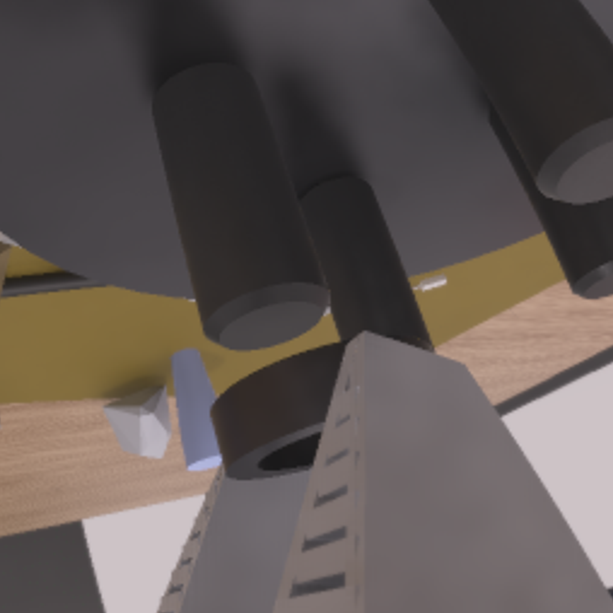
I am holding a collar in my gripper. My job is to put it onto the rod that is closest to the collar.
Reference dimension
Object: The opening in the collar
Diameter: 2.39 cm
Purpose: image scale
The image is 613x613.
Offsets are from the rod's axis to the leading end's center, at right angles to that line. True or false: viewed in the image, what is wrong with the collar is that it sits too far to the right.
True
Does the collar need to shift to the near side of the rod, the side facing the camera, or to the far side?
far
